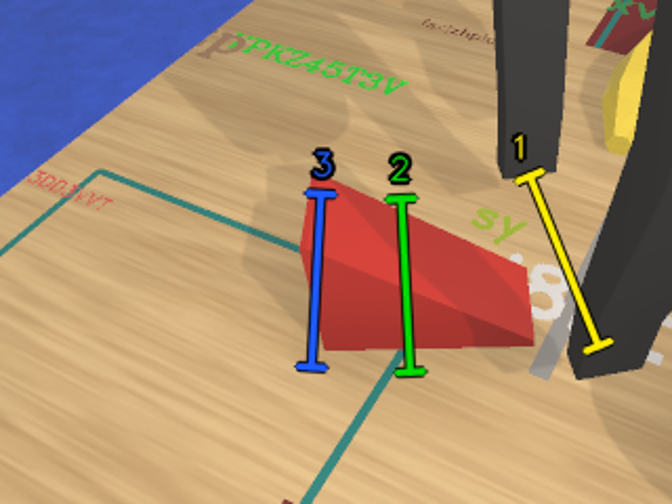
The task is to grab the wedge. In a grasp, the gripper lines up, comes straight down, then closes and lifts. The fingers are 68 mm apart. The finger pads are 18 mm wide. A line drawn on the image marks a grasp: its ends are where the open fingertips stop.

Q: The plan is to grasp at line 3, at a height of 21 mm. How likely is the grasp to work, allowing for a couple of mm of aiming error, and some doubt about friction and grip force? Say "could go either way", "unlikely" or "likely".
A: likely
